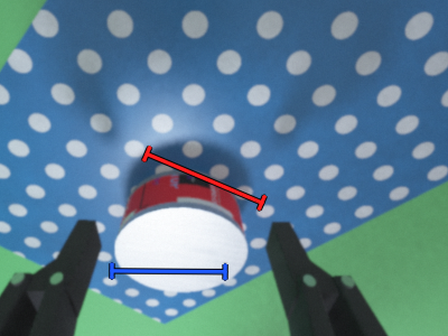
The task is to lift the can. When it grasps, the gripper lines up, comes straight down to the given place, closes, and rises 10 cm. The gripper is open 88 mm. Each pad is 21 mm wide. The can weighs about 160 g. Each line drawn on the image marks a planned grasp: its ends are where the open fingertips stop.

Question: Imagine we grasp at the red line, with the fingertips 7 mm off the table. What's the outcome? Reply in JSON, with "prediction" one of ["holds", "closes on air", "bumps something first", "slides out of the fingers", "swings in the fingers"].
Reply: {"prediction": "slides out of the fingers"}
